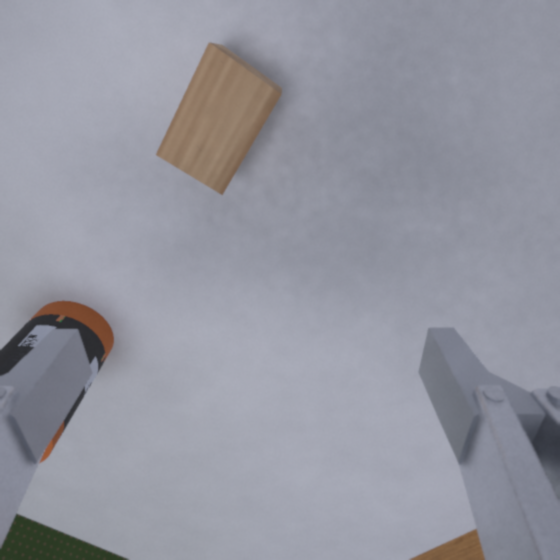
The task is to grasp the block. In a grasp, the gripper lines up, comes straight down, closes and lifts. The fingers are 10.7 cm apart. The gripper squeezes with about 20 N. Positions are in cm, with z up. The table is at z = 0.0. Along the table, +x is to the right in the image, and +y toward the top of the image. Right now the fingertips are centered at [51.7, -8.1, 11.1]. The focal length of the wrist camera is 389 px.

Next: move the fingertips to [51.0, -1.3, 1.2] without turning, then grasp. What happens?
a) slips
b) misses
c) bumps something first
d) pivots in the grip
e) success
e
